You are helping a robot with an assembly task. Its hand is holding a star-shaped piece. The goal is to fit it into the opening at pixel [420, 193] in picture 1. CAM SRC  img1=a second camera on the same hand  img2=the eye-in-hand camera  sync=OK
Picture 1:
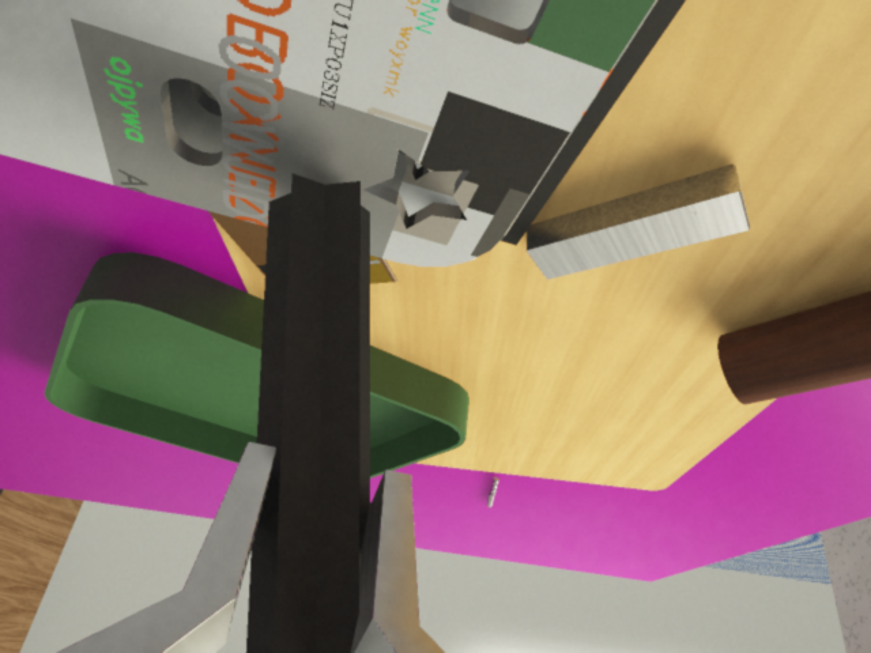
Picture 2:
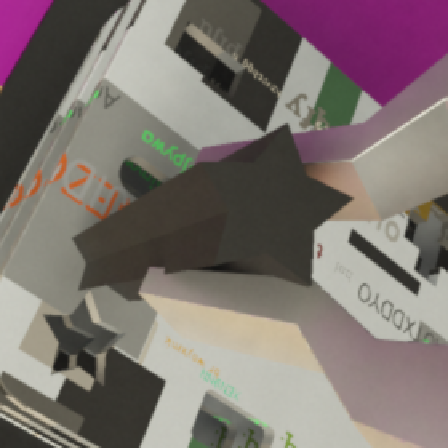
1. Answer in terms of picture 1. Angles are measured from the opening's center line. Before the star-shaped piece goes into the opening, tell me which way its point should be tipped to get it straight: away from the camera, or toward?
Away
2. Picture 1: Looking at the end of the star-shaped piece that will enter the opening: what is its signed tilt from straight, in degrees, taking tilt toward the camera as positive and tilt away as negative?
13°
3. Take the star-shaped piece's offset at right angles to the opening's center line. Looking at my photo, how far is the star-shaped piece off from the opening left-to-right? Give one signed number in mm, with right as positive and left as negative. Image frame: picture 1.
-17.9 mm
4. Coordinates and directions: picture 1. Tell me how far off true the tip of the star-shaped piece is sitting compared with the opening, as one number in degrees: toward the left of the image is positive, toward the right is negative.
12°
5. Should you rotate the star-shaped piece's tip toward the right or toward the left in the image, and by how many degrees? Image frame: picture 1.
Toward the right, 12°
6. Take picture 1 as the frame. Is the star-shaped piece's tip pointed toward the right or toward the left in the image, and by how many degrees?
Toward the left, 12°
